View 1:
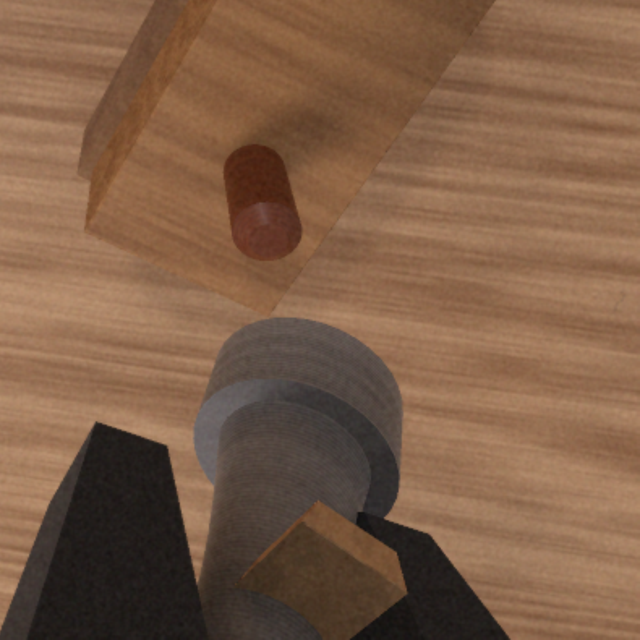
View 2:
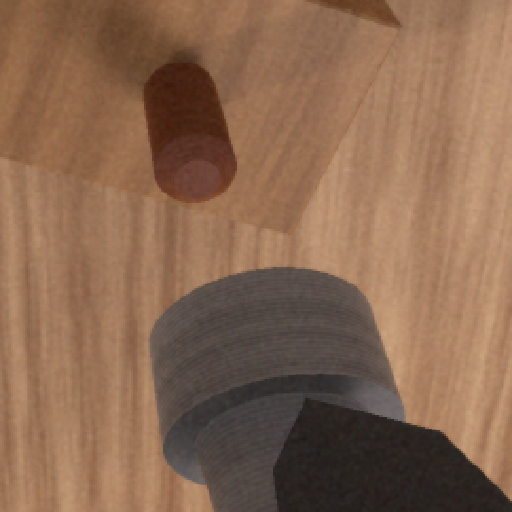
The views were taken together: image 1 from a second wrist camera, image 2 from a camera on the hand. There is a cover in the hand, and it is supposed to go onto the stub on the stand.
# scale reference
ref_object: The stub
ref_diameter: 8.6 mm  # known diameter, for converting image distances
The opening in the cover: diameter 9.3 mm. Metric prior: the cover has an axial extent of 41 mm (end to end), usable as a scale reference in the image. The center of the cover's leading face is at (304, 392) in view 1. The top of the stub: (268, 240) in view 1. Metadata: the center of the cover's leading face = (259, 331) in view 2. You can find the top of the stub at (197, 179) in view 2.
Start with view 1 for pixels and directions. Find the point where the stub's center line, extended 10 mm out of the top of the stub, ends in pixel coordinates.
(279, 290)
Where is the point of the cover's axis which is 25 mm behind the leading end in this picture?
(260, 624)
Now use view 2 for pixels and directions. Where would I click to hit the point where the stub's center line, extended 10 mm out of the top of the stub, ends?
(210, 241)
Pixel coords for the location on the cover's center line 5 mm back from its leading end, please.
(272, 388)
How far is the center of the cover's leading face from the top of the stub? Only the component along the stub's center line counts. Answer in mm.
23 mm
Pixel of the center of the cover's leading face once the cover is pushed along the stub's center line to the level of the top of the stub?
(218, 168)
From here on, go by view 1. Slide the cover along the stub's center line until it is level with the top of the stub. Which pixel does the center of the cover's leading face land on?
(275, 256)
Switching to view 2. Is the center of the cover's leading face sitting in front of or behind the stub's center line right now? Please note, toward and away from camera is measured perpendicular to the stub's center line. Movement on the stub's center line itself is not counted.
in front
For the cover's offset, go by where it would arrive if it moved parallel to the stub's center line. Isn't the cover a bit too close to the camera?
Yes
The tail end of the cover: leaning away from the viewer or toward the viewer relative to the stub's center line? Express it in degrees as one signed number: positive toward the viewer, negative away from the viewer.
-15.9
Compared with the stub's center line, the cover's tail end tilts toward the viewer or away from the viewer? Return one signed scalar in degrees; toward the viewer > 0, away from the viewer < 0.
-15.9
